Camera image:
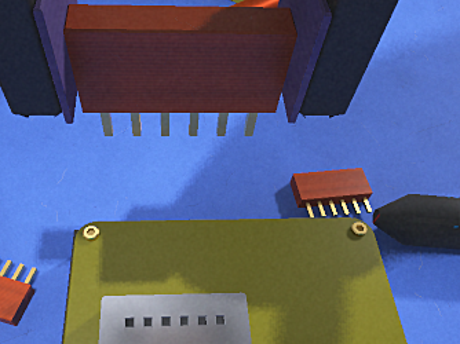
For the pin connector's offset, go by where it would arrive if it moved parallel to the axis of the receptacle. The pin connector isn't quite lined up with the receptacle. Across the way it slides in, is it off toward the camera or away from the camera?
away

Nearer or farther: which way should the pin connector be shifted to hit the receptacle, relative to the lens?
Nearer
